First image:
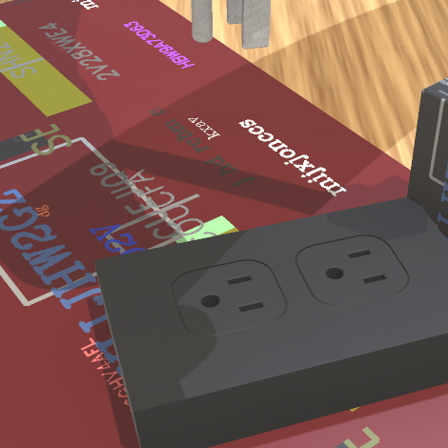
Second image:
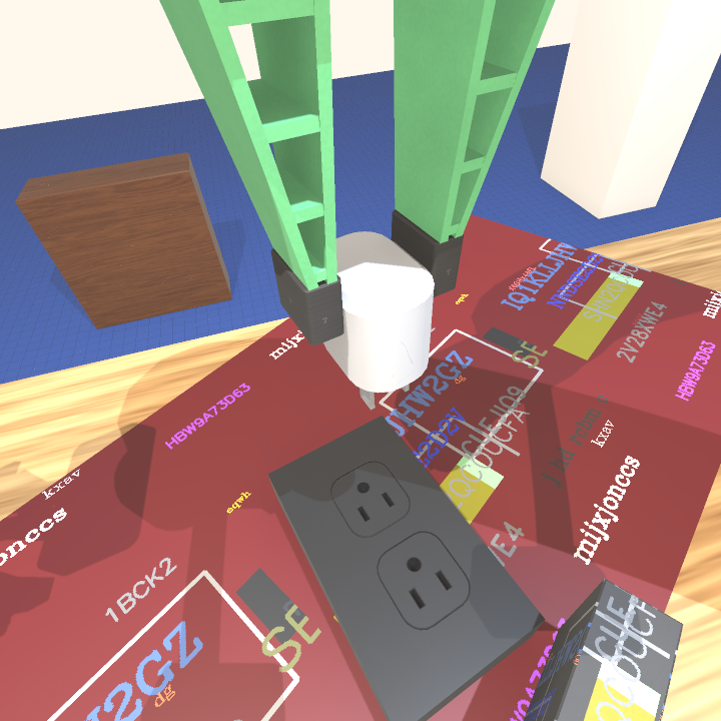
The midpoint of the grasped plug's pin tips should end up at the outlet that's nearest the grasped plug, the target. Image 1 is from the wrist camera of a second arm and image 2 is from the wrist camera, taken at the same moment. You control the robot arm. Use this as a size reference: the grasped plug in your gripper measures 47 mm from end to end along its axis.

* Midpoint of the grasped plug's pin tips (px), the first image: [226, 36]
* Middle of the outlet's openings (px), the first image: [228, 296]
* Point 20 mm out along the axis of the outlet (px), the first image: [225, 245]
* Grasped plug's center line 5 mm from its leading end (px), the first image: [226, 16]
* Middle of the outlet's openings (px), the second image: [369, 497]
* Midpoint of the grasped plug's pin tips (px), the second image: [376, 383]
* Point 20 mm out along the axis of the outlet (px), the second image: [367, 473]
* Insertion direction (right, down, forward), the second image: [0.06, 0.70, 0.71]
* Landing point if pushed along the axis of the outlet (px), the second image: [383, 500]
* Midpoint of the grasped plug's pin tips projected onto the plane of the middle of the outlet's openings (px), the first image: [239, 284]
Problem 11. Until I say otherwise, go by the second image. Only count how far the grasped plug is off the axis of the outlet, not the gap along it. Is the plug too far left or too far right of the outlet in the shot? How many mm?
Right, 5.9 mm
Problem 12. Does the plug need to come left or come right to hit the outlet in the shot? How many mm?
Left, 5.9 mm
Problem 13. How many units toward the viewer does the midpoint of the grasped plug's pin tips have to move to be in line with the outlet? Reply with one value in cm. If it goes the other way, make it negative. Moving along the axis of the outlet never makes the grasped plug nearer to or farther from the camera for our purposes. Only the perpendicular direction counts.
-0.22
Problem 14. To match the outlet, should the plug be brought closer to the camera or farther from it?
Farther
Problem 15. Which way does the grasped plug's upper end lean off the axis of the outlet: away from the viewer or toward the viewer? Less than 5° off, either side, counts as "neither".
neither
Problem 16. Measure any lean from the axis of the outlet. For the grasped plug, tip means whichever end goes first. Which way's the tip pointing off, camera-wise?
Away from the camera.
